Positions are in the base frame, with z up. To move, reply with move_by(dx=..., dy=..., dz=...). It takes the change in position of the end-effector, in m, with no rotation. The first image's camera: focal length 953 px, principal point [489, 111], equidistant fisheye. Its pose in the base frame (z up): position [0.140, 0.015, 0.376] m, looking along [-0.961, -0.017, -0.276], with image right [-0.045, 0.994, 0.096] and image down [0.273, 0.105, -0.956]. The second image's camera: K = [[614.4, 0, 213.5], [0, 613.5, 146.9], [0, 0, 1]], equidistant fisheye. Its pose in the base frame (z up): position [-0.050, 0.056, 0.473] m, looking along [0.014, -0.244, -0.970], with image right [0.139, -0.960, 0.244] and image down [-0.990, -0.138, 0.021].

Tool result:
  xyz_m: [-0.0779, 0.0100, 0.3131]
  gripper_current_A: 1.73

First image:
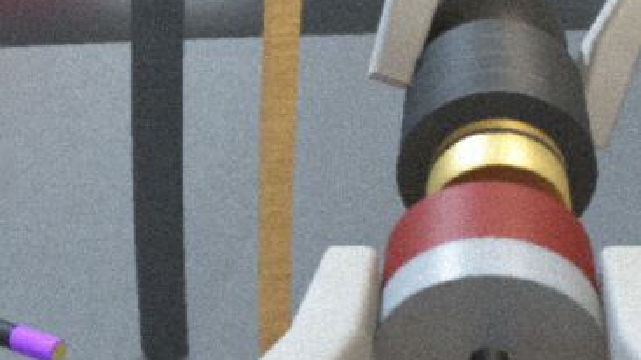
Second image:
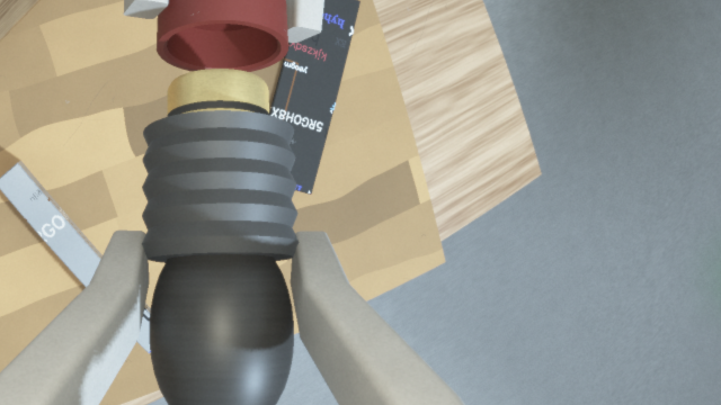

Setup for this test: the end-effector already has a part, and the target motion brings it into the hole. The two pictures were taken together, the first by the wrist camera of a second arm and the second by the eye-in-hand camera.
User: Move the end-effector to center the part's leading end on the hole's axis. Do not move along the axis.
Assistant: move_by(dx=-0.0002, dy=-0.0017, dz=-0.0012)
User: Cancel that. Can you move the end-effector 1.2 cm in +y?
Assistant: move_by(dx=0.0000, dy=0.0120, dz=0.0000)
